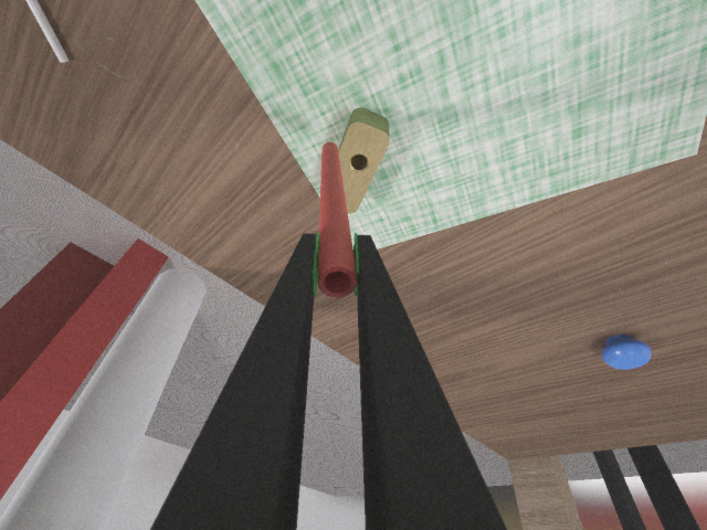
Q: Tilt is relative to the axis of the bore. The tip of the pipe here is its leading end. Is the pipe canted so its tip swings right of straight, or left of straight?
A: Left
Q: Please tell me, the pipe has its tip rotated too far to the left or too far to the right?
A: Too far to the left.
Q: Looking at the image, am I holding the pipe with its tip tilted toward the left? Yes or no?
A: Yes
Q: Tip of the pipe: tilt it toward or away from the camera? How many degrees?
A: Toward, 14°
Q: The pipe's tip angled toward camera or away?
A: away
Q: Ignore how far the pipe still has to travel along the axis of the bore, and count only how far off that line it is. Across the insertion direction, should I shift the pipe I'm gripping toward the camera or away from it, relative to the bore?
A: I should shift it away from the camera.
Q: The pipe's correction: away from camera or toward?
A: Away from the camera.
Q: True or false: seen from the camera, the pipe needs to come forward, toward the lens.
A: False
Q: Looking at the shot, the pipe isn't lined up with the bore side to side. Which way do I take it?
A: Right
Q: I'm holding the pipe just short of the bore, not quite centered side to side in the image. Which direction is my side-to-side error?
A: Leftward.
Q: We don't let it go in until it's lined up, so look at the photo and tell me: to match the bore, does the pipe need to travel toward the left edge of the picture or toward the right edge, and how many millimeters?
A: Toward the right edge, 19.8 mm
